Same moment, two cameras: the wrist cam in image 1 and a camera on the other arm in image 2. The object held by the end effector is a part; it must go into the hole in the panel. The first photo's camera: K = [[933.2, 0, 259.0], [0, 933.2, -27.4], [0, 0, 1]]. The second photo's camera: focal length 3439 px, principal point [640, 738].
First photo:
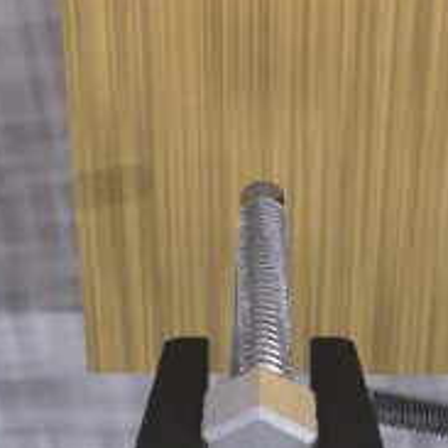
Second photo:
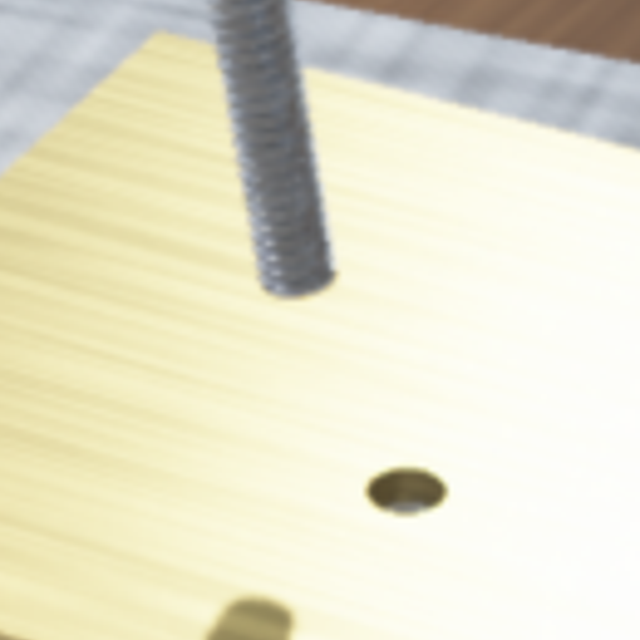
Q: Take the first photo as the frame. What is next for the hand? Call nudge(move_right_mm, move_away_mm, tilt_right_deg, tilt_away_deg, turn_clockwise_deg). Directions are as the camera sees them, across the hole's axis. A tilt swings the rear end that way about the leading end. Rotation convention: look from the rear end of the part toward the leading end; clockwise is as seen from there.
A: nudge(-0.1, 11.0, 1, 8, 0)
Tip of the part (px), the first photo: [263, 217]
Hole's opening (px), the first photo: [262, 199]
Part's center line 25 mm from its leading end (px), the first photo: [261, 304]
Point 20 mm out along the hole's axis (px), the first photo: [262, 267]
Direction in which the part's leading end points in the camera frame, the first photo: [0.01, -0.23, 0.97]
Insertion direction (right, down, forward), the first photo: [0.00, -0.35, 0.94]
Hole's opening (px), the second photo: [406, 491]
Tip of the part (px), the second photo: [299, 281]
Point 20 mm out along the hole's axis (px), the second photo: [404, 321]
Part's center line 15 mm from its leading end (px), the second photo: [274, 141]
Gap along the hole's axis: 21.3 mm
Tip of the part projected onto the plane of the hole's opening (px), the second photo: [306, 462]
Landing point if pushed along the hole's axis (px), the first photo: [262, 149]
